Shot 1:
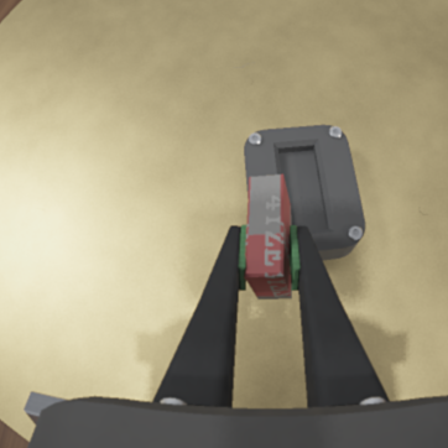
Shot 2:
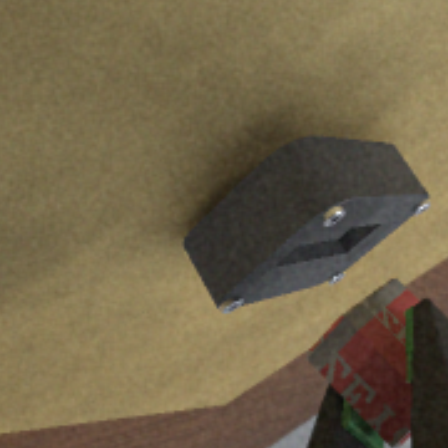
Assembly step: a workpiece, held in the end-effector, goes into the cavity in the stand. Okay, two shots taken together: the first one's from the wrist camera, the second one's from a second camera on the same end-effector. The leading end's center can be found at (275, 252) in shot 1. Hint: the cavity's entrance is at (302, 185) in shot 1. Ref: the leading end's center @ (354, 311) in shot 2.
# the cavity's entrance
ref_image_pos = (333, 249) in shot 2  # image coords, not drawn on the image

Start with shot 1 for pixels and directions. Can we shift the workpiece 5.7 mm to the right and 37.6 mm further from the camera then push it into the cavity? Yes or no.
No. Tilt the workpiece's back end 11° to the right and 7° nearer to the camera, pivoting on its leading end. Twist it 6° anticlockwise, as seen from its back end. Then make that move, and slide it straight in.
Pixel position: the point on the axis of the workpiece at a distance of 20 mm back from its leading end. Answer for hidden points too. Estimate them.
(266, 227)
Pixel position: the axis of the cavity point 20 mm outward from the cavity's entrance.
(307, 164)
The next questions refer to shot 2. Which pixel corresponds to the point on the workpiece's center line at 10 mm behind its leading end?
(388, 345)
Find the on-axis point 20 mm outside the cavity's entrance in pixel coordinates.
(372, 311)
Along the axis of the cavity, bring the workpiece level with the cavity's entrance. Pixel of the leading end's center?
(299, 222)
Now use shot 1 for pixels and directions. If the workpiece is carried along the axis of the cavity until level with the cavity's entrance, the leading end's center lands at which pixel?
(274, 266)
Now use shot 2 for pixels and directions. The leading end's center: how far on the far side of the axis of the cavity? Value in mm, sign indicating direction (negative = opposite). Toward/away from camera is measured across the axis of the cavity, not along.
-37.9
